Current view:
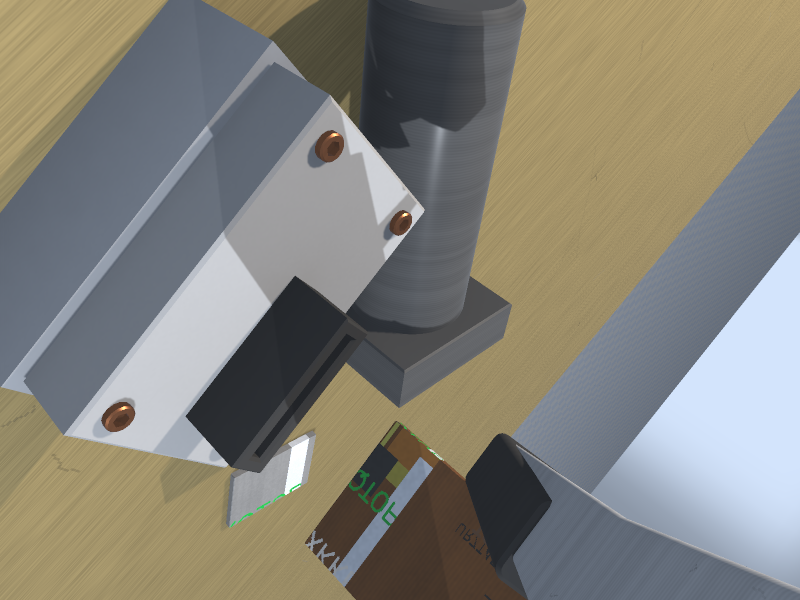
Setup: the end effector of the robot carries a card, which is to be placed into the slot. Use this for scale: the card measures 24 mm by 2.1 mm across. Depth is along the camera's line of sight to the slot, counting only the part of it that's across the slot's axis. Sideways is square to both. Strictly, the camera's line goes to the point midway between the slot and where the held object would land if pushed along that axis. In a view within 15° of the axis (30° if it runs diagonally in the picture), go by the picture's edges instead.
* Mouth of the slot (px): (303,399)
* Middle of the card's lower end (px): (352,481)
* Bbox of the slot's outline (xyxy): [252, 337, 353, 460]
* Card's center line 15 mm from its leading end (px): (419,547)
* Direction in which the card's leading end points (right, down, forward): [-0.69, -0.52, 0.50]
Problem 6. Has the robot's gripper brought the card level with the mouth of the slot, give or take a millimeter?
No
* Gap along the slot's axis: 14 mm
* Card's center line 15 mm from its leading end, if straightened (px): (419,547)
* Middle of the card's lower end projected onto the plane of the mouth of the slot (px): (297,427)
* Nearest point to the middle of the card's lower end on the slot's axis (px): (360,453)
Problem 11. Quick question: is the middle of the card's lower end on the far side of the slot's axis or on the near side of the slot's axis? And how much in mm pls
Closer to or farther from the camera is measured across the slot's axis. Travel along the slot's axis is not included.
5 mm to the far side
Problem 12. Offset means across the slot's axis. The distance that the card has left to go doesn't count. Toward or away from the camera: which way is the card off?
Away from the camera
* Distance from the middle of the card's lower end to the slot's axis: 6 mm
